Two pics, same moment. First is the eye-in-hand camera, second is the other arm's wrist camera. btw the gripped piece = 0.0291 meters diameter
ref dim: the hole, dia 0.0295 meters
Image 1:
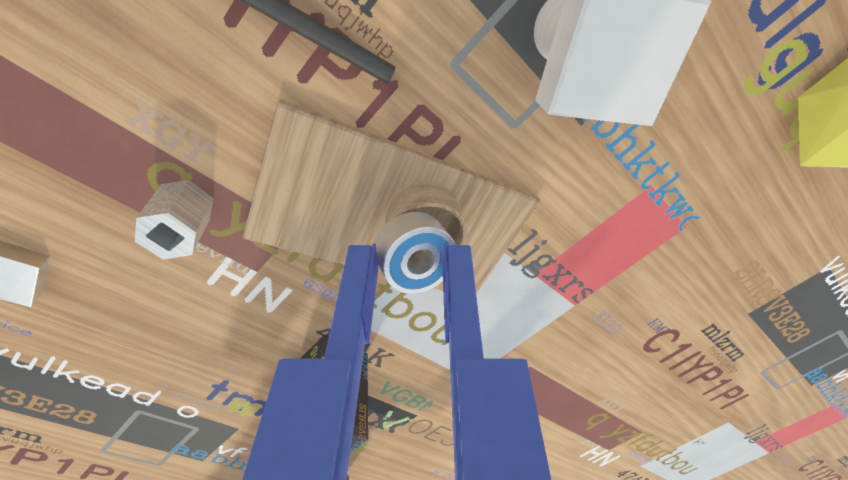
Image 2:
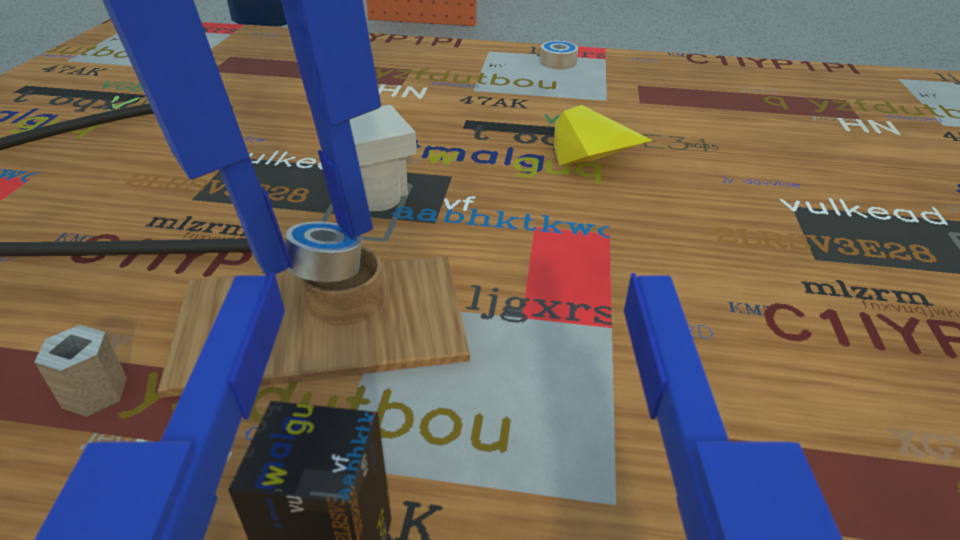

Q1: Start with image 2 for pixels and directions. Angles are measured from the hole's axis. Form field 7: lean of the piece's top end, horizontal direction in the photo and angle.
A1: Right, 12°

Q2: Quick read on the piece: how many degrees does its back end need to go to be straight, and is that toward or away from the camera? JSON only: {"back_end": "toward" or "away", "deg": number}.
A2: {"back_end": "toward", "deg": 10}

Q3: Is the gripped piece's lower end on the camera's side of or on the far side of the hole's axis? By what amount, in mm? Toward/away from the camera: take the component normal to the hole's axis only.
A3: camera's side, 2.3 mm
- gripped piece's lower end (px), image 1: (409, 245)
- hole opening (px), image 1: (427, 237)
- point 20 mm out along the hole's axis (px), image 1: (433, 270)
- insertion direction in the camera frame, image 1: [-0.11, -0.60, 0.79]
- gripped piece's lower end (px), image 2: (322, 264)
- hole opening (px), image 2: (340, 266)
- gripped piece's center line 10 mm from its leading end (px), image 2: (324, 242)
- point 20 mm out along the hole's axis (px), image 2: (334, 226)
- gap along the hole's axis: 4.1 mm
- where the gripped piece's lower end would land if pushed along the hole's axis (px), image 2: (323, 272)
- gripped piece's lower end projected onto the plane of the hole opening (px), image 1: (408, 238)
